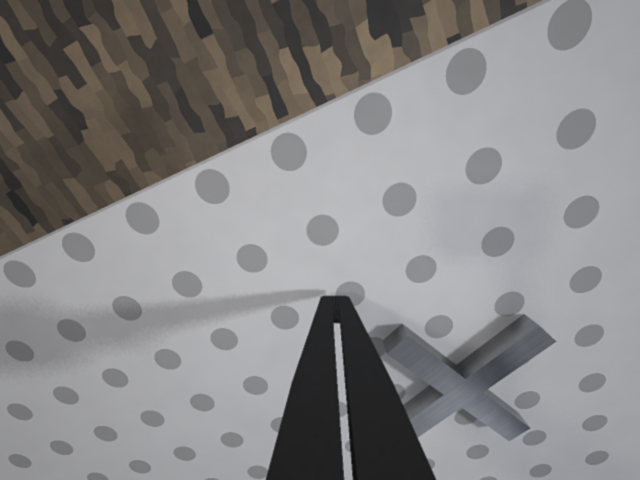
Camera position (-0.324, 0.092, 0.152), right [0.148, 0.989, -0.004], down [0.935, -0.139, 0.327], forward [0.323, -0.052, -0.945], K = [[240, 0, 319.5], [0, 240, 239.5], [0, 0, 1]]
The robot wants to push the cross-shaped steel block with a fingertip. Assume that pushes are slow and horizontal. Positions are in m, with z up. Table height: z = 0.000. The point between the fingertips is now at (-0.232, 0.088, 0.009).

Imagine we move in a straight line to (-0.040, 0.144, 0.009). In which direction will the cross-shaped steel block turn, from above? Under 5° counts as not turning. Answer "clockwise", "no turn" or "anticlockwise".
anticlockwise
